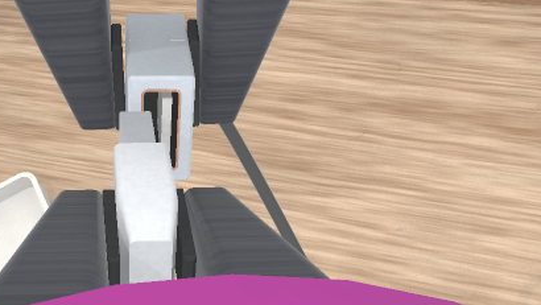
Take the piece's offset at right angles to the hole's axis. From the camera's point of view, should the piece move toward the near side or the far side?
Toward the near side.

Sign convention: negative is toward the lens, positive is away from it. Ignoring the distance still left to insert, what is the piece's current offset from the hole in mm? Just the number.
2.3

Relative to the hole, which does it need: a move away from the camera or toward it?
toward

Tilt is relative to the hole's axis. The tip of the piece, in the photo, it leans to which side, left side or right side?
left

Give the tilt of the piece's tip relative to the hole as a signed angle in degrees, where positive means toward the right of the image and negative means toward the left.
-2°

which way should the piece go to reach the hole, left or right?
right

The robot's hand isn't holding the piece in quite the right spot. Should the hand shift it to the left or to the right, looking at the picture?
It should shift it to the right.
